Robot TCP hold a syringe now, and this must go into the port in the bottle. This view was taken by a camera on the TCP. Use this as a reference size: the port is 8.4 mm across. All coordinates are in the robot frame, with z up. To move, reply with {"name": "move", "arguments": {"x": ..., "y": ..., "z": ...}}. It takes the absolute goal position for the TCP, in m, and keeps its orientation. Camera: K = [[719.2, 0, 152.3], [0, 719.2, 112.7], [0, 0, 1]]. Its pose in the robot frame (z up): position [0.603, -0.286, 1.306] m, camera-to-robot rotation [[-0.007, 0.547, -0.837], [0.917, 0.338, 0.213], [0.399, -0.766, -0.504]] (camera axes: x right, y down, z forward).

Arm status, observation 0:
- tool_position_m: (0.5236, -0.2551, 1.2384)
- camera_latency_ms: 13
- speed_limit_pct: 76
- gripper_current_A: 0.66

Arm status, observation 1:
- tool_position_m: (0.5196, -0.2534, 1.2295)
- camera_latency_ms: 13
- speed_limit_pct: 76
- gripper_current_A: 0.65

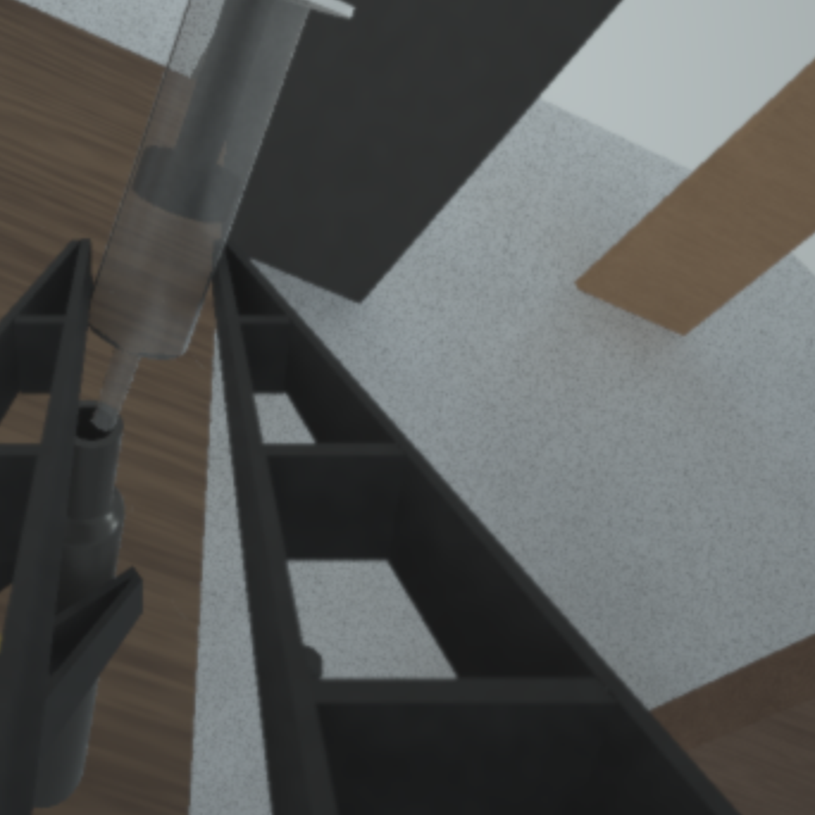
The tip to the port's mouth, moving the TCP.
{"name": "move", "arguments": {"x": 0.5144, "y": -0.2530, "z": 1.2213}}

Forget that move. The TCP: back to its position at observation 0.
{"name": "move", "arguments": {"x": 0.5236, "y": -0.2551, "z": 1.2384}}
